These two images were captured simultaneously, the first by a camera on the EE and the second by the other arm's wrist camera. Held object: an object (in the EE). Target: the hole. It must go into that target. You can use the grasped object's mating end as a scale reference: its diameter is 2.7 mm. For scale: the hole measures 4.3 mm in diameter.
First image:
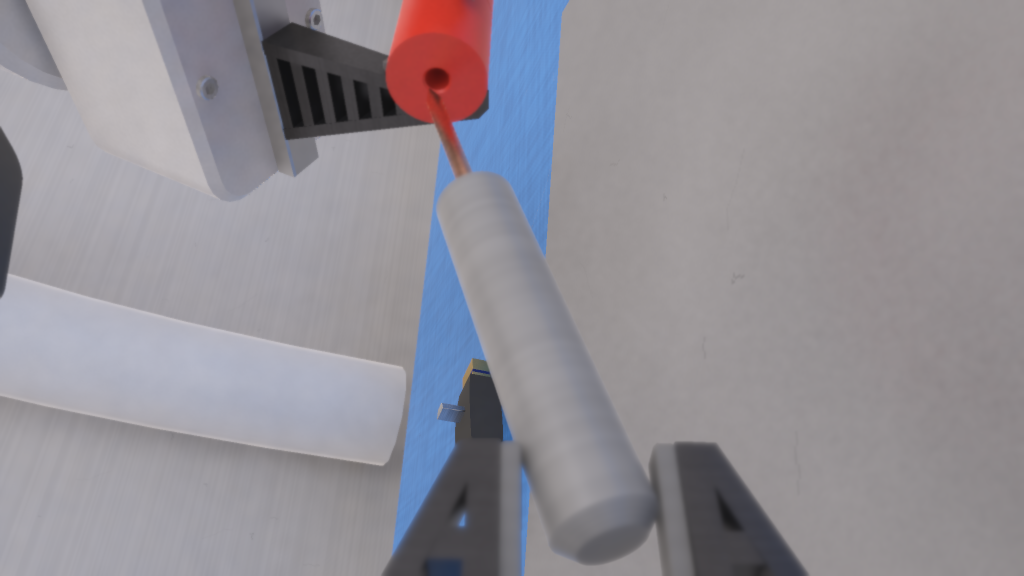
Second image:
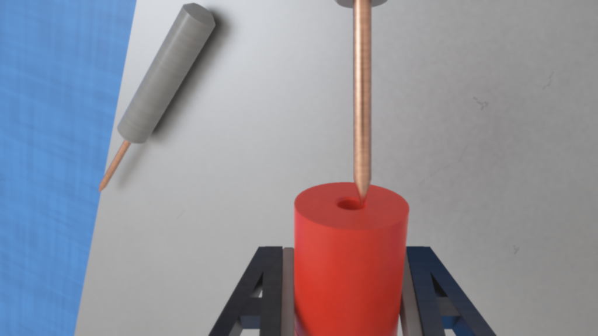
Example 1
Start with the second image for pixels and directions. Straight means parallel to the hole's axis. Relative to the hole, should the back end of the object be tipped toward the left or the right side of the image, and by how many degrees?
Toward the right side, 3 degrees
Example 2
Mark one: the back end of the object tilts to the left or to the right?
left
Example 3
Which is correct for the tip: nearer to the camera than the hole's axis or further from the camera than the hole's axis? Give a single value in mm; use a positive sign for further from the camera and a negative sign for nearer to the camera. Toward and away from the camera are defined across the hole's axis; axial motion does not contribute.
-1
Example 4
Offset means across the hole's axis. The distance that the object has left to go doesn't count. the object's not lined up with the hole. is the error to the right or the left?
to the right
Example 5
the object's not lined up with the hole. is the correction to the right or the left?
to the left
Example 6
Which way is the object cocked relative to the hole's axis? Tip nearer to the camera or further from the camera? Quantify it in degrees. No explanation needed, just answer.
nearer, 17°
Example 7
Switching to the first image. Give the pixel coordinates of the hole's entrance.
(437, 80)
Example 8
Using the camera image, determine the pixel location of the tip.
(429, 89)
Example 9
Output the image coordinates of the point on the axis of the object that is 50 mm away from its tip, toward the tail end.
(509, 288)
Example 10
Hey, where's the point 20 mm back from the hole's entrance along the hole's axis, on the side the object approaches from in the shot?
(426, 149)
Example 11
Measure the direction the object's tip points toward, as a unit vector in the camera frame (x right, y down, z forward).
[-0.28, -0.69, 0.67]
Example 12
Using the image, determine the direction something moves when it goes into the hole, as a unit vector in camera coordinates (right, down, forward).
[0.01, -0.72, 0.69]
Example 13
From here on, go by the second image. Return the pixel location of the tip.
(362, 205)
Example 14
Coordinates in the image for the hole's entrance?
(351, 203)
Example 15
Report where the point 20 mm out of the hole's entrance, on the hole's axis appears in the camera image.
(356, 71)
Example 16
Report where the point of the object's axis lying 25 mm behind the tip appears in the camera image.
(362, 38)
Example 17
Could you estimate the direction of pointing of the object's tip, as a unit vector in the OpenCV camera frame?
[0.01, 1.00, 0.05]
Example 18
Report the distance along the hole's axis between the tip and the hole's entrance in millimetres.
0 mm
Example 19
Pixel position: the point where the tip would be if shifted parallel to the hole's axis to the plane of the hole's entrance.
(362, 207)
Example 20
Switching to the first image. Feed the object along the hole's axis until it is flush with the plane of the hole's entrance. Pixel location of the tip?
(429, 88)
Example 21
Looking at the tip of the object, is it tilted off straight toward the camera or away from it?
Away
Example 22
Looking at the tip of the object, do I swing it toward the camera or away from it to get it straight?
Toward
